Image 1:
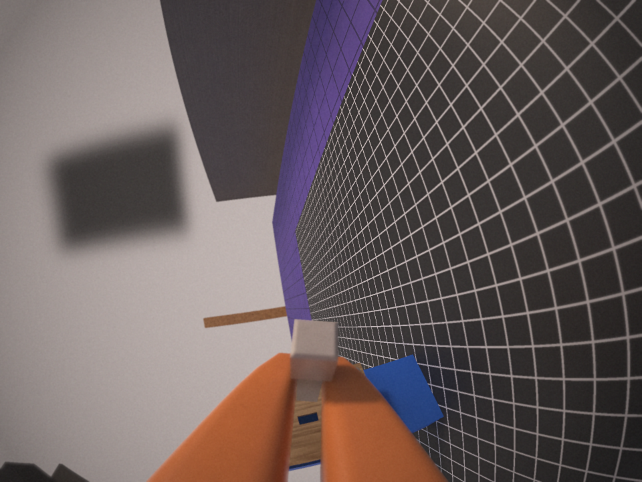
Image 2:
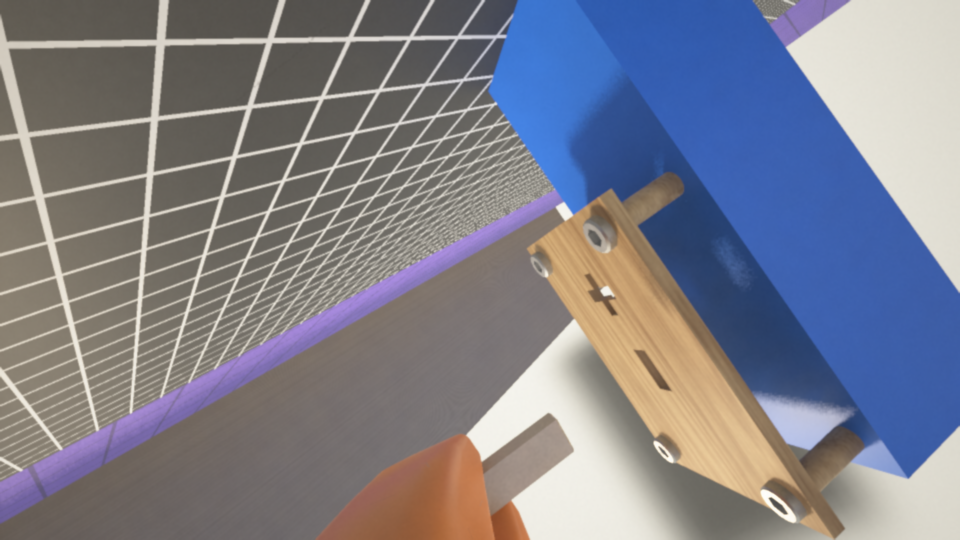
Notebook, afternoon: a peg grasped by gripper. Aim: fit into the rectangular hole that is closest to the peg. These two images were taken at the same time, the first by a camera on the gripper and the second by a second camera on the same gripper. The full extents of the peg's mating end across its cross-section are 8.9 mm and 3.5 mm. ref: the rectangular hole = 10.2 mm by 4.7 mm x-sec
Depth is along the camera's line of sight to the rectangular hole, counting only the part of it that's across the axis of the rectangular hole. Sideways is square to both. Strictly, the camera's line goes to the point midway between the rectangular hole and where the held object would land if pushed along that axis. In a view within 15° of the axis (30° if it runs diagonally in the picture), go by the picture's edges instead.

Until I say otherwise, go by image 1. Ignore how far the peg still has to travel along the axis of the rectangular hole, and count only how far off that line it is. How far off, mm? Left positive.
1.3 mm
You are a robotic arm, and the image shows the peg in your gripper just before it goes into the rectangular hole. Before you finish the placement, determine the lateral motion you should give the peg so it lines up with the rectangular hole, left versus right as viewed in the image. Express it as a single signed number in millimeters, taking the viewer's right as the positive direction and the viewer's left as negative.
+1.3 mm
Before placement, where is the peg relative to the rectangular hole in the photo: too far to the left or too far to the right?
It's too far to the left.
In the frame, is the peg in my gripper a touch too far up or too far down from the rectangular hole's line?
up
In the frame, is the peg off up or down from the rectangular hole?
up
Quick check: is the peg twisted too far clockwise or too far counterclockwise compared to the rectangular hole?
clockwise
